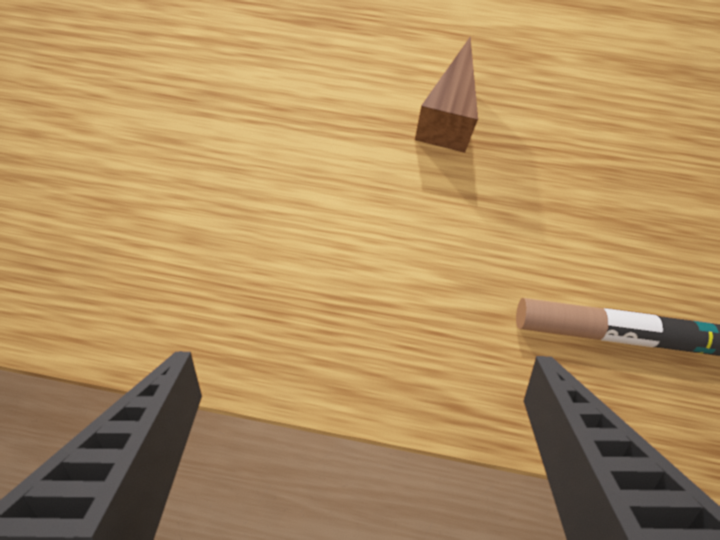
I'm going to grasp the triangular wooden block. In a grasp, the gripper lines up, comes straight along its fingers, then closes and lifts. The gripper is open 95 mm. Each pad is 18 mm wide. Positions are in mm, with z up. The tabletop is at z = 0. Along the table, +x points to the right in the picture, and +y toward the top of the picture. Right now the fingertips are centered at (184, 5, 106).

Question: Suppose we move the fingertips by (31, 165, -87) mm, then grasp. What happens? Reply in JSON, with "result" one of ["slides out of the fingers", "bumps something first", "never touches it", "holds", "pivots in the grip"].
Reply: {"result": "holds"}

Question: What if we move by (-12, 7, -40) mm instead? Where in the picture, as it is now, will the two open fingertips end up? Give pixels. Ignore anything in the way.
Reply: (202, 364) and (457, 368)

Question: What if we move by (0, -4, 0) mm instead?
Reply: (195, 387) and (530, 392)

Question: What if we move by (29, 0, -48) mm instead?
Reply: (314, 384) and (562, 388)

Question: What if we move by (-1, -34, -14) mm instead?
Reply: (197, 495) and (521, 500)
